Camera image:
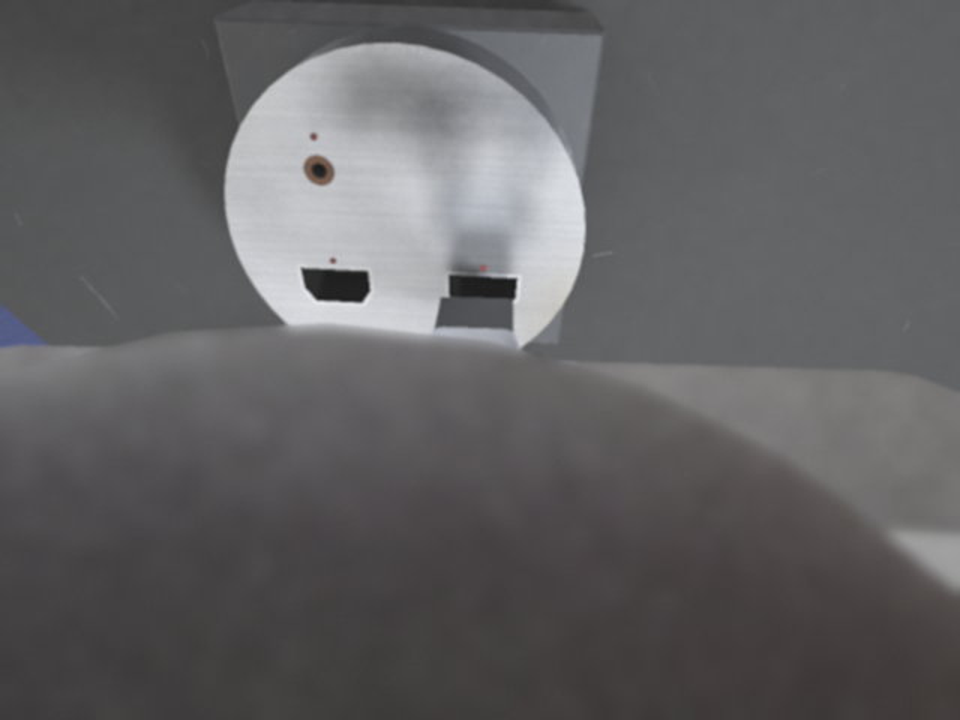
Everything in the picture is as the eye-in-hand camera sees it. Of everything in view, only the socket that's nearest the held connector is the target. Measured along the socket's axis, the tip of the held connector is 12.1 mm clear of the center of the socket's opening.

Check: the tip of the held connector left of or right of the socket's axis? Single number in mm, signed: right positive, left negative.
-1.1
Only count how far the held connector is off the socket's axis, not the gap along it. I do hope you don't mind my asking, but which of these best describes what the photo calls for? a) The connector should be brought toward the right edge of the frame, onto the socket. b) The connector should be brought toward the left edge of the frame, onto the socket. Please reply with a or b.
a
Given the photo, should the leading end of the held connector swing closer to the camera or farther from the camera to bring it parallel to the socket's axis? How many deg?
Closer, 2°
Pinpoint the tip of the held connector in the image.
(477, 315)
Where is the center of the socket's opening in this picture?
(482, 293)
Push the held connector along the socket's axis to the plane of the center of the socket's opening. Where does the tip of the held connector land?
(479, 292)
